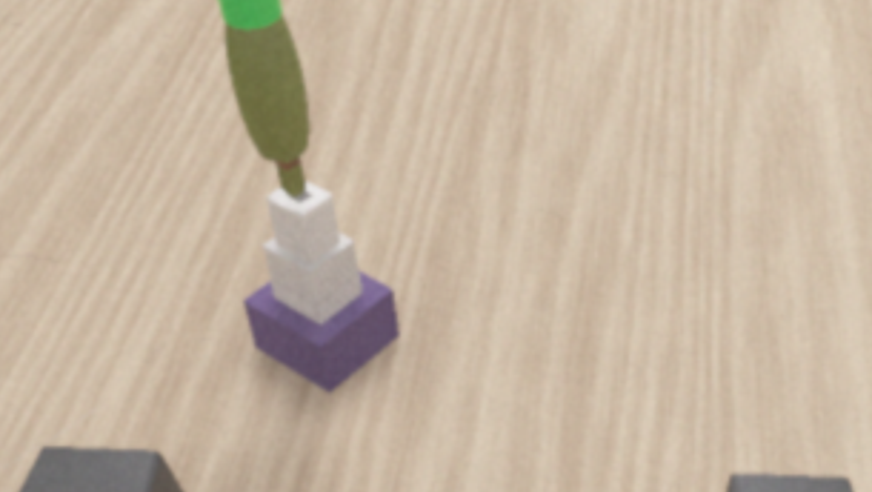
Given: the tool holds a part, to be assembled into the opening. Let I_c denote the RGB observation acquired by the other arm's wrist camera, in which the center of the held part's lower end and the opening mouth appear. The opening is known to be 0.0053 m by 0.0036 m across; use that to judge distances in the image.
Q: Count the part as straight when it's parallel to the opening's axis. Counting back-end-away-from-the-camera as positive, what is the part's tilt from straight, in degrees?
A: -2.1 degrees
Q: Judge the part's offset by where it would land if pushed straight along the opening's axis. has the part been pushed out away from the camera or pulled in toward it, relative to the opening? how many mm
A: pulled in toward the camera, 3 mm
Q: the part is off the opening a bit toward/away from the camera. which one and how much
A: toward, 3 mm
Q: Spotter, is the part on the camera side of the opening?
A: Yes
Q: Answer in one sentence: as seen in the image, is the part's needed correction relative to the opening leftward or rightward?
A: Its needed correction is rightward.
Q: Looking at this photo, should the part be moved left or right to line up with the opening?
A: It should be moved right.
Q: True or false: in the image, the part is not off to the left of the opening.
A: False
